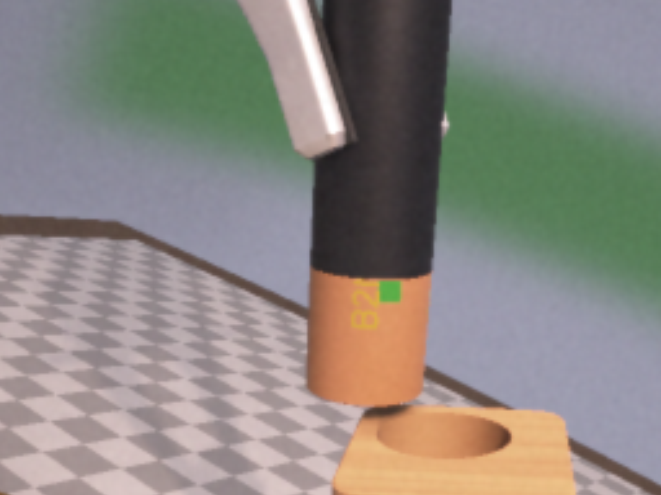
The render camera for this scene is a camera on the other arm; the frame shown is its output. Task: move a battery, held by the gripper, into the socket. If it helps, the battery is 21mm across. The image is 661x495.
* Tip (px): x=364, y=387
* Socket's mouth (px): x=444, y=434
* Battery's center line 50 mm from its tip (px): x=380, y=106
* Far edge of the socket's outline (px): x=441, y=412
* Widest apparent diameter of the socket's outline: 135 px
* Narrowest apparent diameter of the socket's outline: 46 px
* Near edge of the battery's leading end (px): x=361, y=407
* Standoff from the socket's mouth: 4.3 mm
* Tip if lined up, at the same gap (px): x=444, y=410
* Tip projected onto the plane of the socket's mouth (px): x=364, y=410
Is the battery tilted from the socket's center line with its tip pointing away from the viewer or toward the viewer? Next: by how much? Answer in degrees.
Away, 1.9°
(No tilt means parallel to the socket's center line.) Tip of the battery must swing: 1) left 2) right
2
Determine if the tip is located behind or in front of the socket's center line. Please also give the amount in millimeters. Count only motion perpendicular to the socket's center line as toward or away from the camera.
Behind, 12.5 mm
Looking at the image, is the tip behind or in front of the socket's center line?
Behind
